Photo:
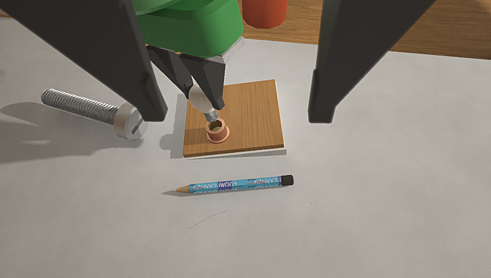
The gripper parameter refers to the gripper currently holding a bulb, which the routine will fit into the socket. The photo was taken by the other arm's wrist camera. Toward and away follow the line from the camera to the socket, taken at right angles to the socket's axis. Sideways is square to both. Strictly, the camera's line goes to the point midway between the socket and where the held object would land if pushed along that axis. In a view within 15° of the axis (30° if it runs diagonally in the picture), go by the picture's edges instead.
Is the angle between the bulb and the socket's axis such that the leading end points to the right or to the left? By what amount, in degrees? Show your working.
Leading end at (212, 117)
30 mm back along its center line: (201, 93)
If it were straight, that would be at (204, 96)
The difference has a component of 1.3 px to the left
At about 1.19 px/mm, that's 1.3 / 1.19 = 1.1 mm
Its tail end leans asin(1.1 / 30) = 2° that way, so its leading end points to the right
Final answer: right, 2 deg

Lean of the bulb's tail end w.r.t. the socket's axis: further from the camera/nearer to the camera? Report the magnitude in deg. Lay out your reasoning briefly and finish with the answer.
If it were straight, the bulb would be seen about 40° from end-on
It's seen about 49° from end-on
Its tail end leans 49 - 40 = 9° further from the camera, so its leading end points nearer to the camera
Final answer: further, 9 deg

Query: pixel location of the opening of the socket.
(215, 125)

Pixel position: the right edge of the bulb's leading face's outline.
(218, 115)

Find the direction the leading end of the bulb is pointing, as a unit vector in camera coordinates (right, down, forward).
[0.21, 0.64, 0.74]

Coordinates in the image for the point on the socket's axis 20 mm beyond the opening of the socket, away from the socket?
(210, 112)

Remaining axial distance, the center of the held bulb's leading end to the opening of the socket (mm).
12.5 mm

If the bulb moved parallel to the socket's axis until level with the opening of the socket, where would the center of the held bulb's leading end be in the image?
(215, 125)

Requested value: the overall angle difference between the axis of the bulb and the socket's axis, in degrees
9 deg
